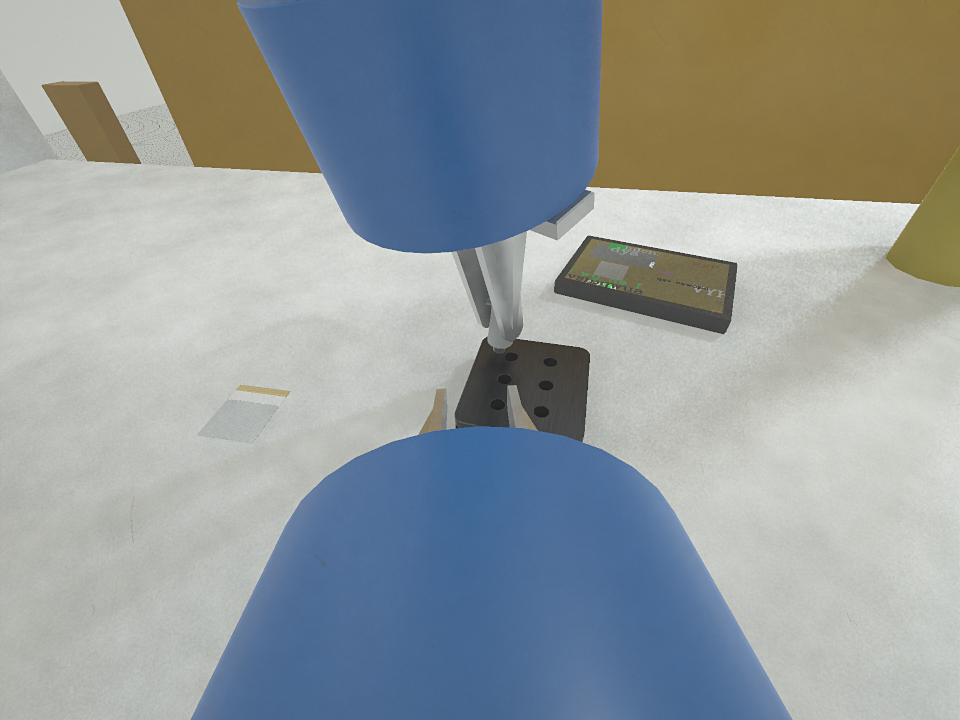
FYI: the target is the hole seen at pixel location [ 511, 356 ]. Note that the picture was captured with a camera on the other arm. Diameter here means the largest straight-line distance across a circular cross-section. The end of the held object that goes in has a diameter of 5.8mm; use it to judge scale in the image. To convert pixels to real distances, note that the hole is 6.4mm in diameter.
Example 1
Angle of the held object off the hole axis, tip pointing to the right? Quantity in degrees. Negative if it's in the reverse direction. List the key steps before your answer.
Tip at x=499, y=350
10 mm back along its center line: x=500, y=334
If it were straight, that would be at x=499, y=334
The difference has a component of 1.3 px to the right
At about 2.07 px/mm, that's 1.3 / 2.07 = 0.6 mm
Its tail end leans asin(0.6 / 10) = 3° that way, so its tip points to the left
Answer: -3
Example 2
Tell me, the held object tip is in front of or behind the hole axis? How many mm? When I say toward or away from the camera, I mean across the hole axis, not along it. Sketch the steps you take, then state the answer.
Tip at x=499, y=350, hole at x=511, y=356
Gap along the axis ≈ 0.4 mm
Pushed straight in, it lands at x=499, y=350
Its miss has a component of 5.5 px away from the viewer
Scale that way ≈ 1.31 px/mm
Offset = 5.5 / 1.31 = 4.2 mm
Answer: 4.2 mm behind
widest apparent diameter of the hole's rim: 13 px
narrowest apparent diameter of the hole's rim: 8 px
